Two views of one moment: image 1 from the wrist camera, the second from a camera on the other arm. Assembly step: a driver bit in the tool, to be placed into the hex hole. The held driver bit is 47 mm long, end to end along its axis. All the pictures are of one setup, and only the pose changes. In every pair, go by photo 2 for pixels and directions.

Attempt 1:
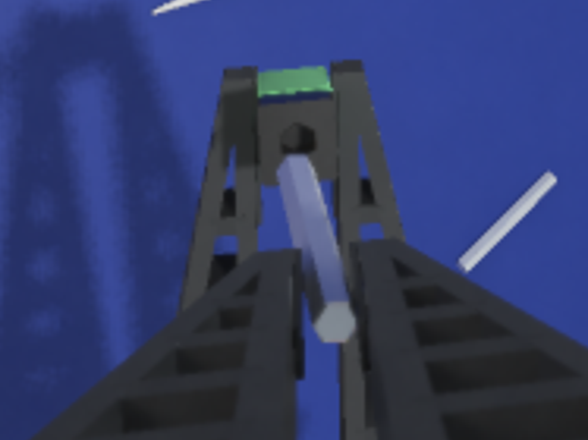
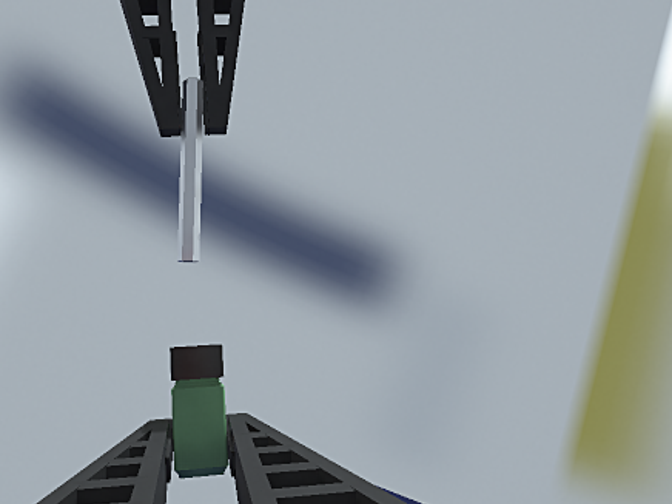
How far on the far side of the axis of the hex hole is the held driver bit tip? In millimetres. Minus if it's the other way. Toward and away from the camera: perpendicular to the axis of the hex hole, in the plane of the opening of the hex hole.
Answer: 1
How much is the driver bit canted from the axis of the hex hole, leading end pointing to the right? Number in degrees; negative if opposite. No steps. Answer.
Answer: -4
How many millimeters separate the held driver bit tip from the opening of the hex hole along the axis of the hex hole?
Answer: 21 mm

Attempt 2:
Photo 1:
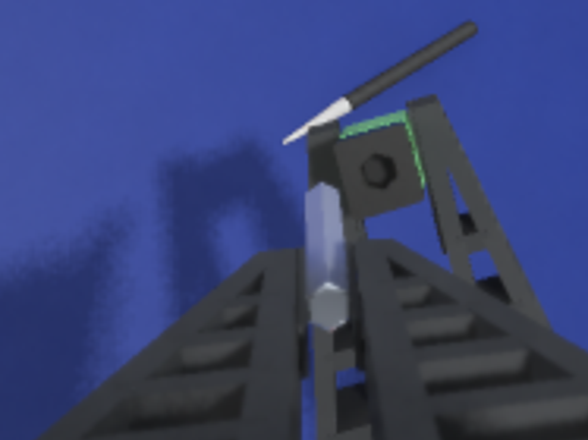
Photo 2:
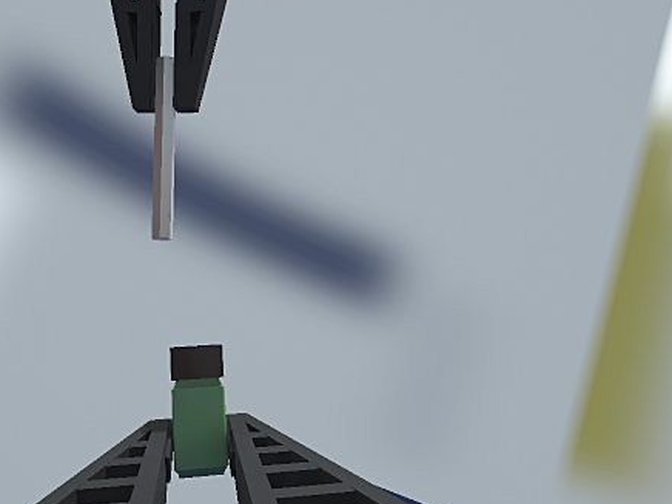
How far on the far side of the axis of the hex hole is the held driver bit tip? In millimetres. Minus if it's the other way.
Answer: 1
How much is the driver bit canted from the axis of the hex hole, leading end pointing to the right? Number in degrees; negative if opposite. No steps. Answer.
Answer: -3
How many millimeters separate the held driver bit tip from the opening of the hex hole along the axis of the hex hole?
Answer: 27 mm

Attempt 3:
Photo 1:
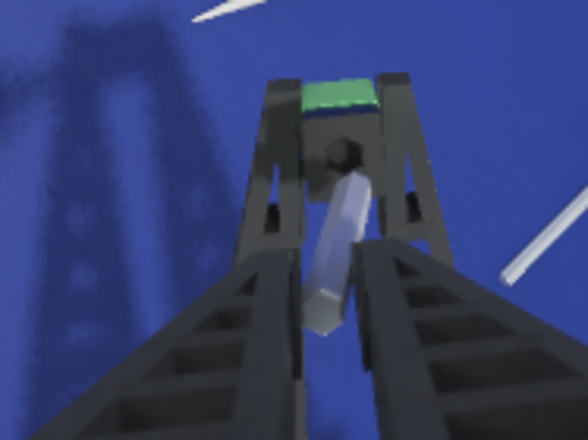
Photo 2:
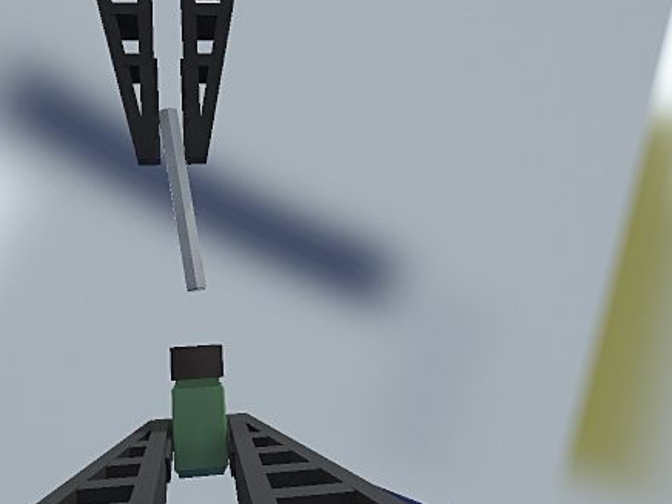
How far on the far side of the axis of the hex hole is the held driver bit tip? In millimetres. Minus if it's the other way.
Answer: -1
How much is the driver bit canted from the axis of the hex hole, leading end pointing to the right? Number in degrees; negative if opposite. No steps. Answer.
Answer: 7
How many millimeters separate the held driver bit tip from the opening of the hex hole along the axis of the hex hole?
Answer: 13 mm
